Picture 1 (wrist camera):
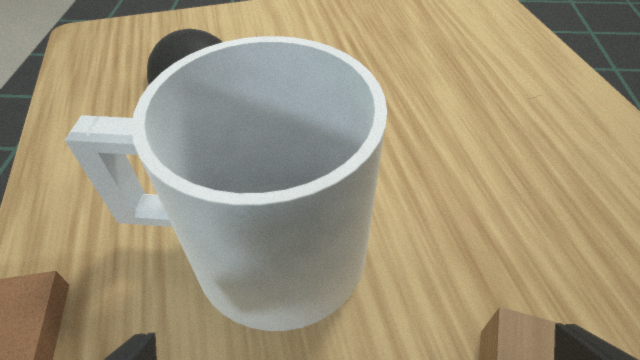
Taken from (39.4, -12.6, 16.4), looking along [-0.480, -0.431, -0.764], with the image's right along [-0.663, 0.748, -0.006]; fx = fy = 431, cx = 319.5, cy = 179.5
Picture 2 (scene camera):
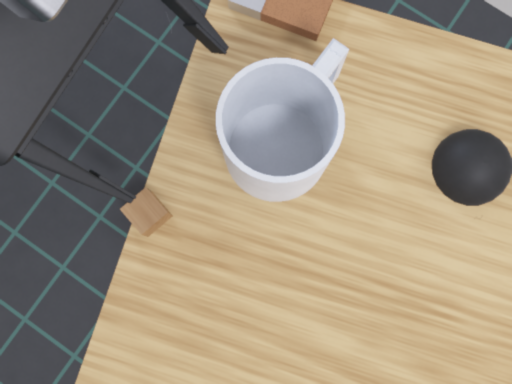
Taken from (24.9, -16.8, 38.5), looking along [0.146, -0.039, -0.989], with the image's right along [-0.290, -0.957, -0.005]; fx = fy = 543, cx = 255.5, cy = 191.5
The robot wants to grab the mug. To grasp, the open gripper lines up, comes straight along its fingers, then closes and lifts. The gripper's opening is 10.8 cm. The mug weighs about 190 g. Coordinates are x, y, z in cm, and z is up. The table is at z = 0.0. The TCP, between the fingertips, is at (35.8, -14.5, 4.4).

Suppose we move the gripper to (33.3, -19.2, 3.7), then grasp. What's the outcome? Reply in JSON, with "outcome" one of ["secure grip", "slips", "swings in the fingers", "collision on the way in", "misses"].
{"outcome": "secure grip"}

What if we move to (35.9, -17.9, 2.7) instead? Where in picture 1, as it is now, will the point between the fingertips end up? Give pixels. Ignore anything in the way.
(271, 305)

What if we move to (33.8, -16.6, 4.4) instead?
(342, 260)

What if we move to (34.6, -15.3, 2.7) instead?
(356, 326)

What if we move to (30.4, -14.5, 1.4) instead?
(439, 273)

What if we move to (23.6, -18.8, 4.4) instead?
(449, 82)

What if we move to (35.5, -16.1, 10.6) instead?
(319, 165)
